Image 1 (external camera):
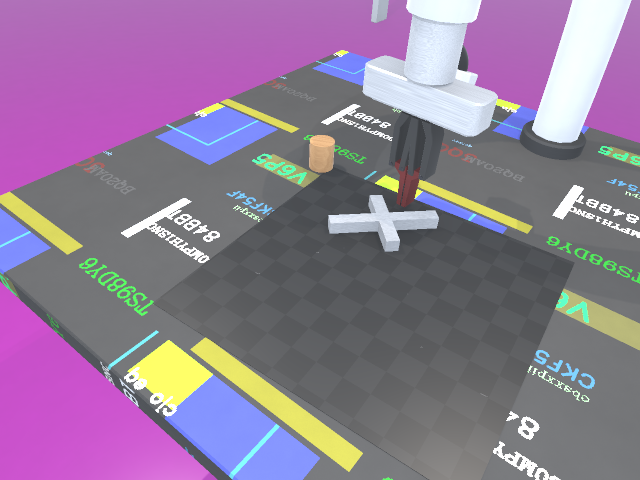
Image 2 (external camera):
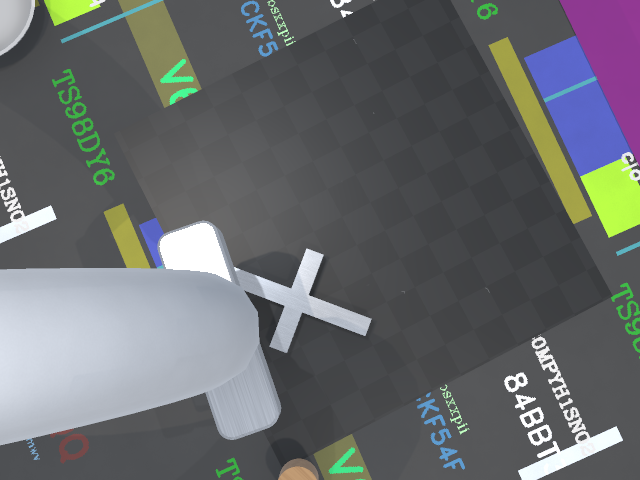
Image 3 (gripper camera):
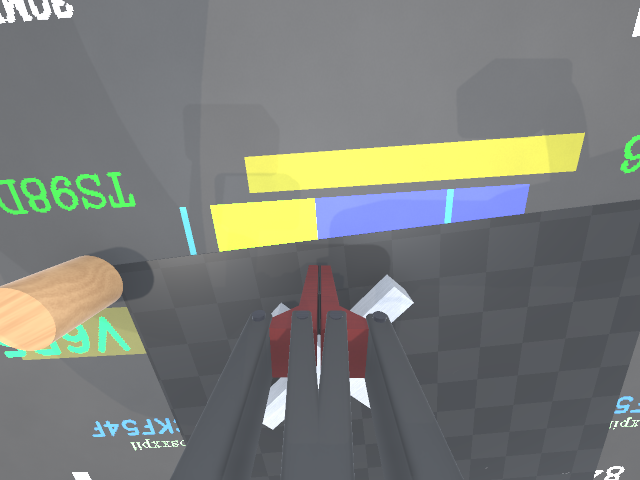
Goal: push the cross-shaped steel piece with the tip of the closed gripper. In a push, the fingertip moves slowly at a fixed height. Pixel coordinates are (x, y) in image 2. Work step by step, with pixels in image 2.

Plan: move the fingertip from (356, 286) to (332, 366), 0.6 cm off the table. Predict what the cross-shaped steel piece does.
Center of mass: (296, 300)
Looking along the push, its line passes 4.4 cm left of the center of mass.
Pushing on the left turns it clockwise.
Answer: It slides, and turns clockwise by about 45° (seen from above).
